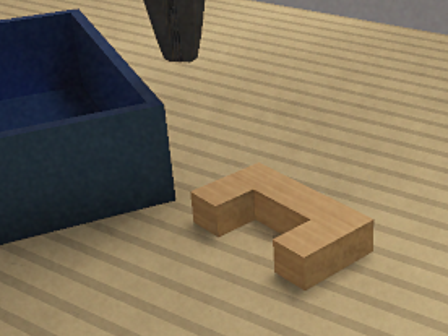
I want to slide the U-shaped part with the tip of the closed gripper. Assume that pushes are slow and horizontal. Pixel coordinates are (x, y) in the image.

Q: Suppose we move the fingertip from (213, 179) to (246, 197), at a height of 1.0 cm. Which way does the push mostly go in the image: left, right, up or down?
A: right

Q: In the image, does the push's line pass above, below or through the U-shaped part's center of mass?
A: Through it

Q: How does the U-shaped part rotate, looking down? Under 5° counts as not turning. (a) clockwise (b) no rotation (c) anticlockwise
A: b
